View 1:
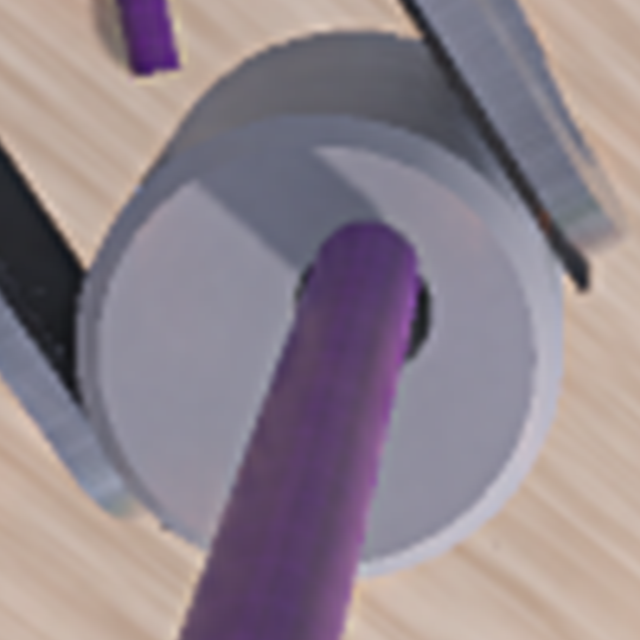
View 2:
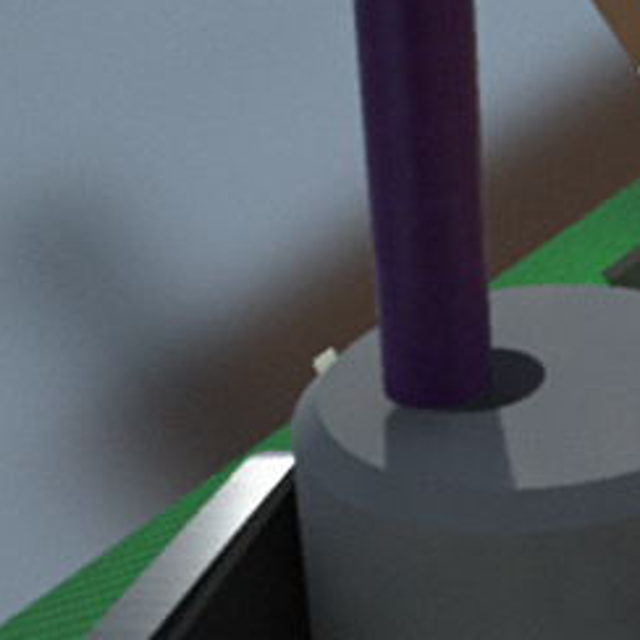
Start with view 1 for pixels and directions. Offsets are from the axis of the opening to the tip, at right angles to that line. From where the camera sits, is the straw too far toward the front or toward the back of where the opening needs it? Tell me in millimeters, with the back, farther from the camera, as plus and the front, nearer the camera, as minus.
-4.1 mm
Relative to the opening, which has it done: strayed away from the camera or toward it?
toward
